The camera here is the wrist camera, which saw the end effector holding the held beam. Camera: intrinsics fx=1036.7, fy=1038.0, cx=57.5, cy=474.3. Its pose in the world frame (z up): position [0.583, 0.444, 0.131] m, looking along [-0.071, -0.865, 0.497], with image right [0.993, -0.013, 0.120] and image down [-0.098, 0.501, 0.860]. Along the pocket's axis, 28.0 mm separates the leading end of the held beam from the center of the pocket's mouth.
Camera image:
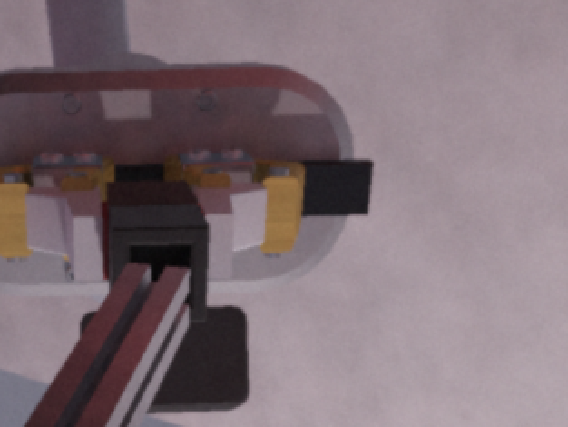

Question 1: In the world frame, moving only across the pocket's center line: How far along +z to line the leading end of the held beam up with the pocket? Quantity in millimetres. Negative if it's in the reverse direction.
4
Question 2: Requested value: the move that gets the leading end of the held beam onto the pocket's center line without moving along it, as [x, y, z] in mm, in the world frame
[1.8, 0.4, 4.4]
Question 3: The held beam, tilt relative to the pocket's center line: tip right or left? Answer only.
right
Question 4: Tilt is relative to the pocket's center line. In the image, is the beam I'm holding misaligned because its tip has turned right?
Yes
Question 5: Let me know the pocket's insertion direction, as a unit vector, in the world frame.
[0.00, -1.00, 0.09]
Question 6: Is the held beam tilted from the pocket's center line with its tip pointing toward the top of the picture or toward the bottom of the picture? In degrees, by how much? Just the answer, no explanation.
12° up
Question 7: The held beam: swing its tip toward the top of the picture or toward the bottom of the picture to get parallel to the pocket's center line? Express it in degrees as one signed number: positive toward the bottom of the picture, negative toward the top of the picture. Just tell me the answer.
12
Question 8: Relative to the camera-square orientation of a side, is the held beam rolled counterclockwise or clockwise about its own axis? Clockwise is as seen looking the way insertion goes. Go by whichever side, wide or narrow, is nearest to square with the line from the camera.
counterclockwise
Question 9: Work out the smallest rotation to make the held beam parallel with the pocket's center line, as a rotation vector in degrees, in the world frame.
[-10, -2, -19]
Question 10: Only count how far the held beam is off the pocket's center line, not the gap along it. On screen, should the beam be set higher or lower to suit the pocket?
lower
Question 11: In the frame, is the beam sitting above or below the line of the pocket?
Above
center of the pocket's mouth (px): (159, 276)
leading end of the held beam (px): (158, 294)
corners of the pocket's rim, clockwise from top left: (129, 246), (190, 245), (189, 304), (129, 305)
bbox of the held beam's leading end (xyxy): [127, 262, 189, 325]
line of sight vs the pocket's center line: 15°
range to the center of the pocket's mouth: 19.8 cm
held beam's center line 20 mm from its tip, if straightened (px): (167, 332)
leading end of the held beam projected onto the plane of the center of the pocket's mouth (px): (148, 253)
